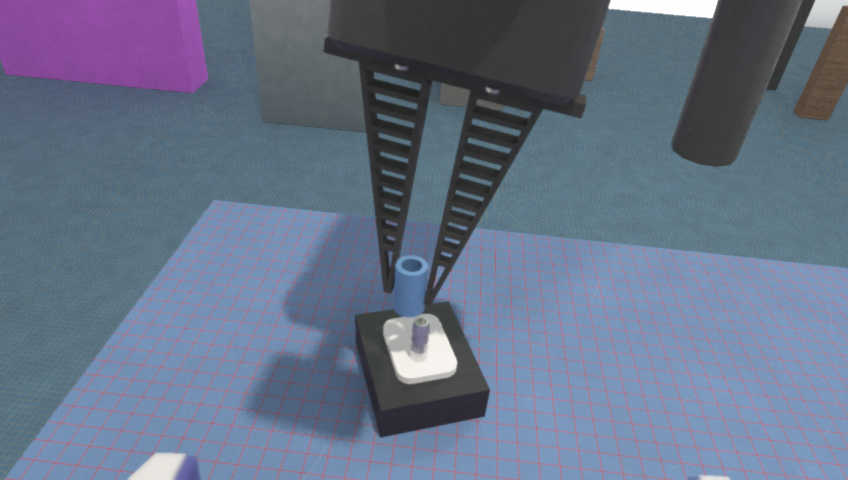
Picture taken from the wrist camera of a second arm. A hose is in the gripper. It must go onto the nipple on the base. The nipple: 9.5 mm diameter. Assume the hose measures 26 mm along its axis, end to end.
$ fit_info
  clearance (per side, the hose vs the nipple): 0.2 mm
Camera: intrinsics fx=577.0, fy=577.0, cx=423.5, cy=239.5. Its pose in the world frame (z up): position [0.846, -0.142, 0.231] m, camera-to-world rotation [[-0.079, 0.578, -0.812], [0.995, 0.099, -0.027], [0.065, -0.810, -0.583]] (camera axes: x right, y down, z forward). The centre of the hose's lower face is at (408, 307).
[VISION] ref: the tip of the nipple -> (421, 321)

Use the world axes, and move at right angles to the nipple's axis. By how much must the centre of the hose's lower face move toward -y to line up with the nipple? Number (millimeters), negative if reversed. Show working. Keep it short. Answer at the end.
Move to the right ≈ 6.8 mm, along [-0.04, 1.00, 0.00]
Move away from the viewer ≈ -1.4 mm, along [-1.00, -0.04, 0.00]
y: 6.8 × 1.0 + -1.4 × -0.04 = 6.9 mm
=> -6.9

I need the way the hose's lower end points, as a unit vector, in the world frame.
[0.00, 0.00, -1.00]

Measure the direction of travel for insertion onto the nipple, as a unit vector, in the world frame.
[0.00, 0.00, -1.00]

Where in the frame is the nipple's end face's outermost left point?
(414, 320)

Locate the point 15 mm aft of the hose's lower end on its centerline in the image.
(410, 284)

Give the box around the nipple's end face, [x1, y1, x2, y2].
[414, 316, 428, 326]

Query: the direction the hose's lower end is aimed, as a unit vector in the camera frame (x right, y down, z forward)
[-0.07, 0.81, 0.58]

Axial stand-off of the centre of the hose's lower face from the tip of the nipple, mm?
7.4 mm

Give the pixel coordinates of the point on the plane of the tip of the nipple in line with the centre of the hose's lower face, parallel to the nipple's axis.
(408, 318)

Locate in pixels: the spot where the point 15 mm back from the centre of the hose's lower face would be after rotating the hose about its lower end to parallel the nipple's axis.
(410, 284)
